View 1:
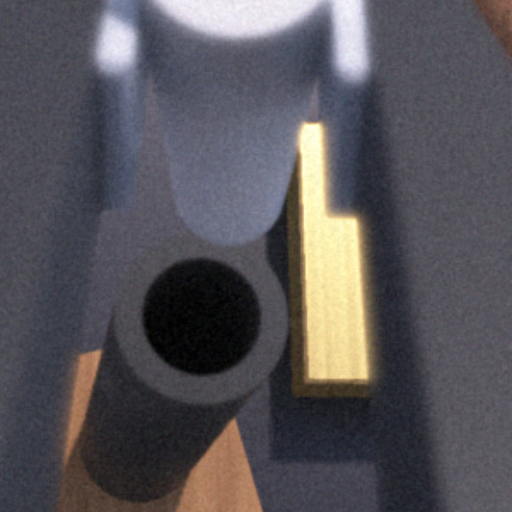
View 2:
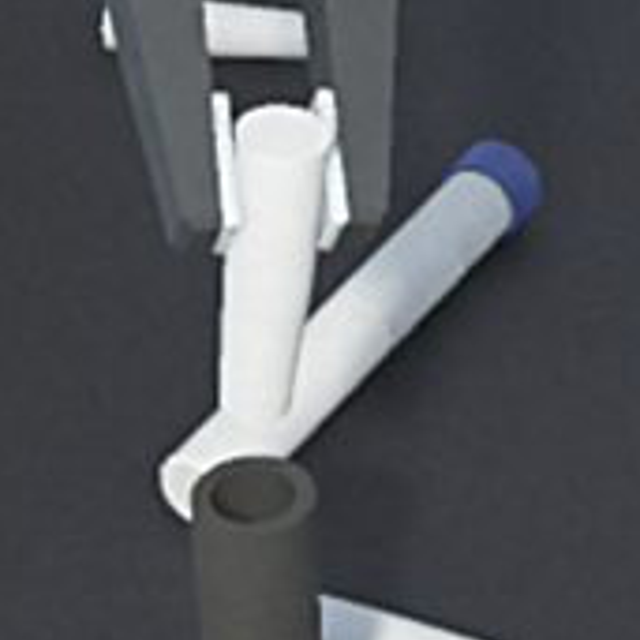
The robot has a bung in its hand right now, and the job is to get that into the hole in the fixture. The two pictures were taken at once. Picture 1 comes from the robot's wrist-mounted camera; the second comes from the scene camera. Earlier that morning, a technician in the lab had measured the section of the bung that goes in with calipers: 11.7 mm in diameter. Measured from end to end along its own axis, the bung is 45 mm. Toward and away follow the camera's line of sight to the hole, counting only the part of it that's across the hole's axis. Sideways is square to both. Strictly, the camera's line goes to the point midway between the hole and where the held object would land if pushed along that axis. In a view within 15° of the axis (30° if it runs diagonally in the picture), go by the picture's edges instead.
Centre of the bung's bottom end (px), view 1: [229, 193]
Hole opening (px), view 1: [201, 316]
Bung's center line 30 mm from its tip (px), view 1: [234, 48]
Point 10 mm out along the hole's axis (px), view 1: [214, 290]
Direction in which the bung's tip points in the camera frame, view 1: [-0.02, 0.39, 0.92]
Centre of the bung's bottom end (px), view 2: [255, 403]
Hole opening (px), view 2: [252, 494]
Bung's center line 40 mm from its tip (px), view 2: [280, 162]
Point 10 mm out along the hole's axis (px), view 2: [249, 440]
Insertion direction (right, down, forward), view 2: [-0.03, 0.82, 0.57]
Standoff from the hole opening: 21.4 mm
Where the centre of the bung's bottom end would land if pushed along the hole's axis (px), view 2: [262, 520]
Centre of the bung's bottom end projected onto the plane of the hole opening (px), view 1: [200, 260]

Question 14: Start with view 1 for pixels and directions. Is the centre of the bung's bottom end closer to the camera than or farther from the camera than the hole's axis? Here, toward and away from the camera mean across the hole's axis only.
Farther

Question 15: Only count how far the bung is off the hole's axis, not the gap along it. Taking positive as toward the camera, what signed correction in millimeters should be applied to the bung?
+5.3 mm

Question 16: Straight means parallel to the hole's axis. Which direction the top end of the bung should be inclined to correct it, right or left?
It should be inclined to the right.

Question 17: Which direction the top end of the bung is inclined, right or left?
It is inclined to the left.

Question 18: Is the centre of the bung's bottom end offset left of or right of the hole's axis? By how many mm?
Left, 2.5 mm

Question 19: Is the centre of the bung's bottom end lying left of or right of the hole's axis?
Left

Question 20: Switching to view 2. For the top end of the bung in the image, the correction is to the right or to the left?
left

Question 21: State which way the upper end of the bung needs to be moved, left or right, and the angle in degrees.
Left, 7 degrees
